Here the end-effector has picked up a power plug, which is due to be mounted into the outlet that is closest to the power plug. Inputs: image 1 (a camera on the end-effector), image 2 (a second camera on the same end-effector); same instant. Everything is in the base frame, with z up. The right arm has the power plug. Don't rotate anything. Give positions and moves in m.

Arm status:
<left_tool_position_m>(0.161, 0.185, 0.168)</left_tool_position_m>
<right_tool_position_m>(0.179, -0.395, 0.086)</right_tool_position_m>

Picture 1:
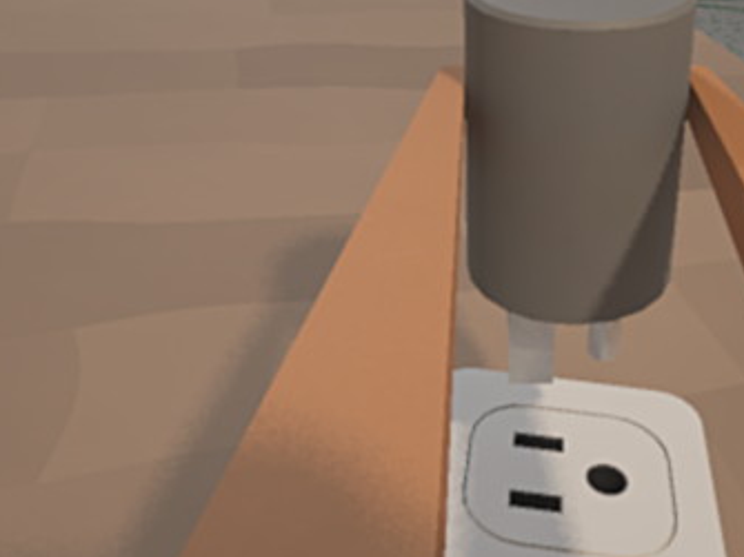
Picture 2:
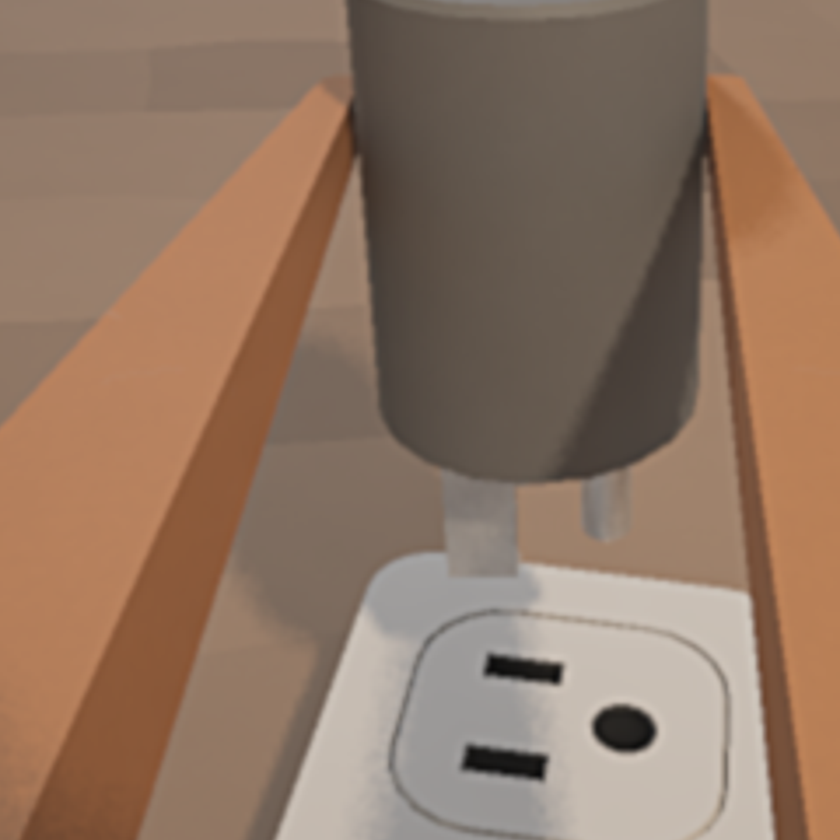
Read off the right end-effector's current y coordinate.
-0.395

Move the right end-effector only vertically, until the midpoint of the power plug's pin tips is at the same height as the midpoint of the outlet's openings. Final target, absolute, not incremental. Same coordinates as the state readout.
(0.179, -0.395, 0.063)
